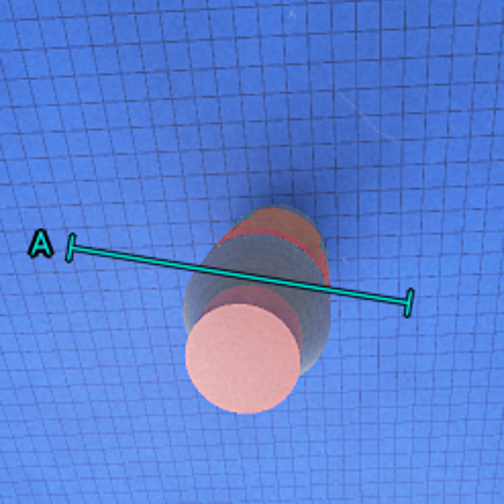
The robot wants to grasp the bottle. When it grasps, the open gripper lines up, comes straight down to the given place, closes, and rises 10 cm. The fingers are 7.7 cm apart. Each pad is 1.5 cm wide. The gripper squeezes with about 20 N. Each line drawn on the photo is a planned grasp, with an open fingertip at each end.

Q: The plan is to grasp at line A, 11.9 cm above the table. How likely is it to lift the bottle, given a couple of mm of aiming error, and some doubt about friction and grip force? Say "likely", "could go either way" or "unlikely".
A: unlikely
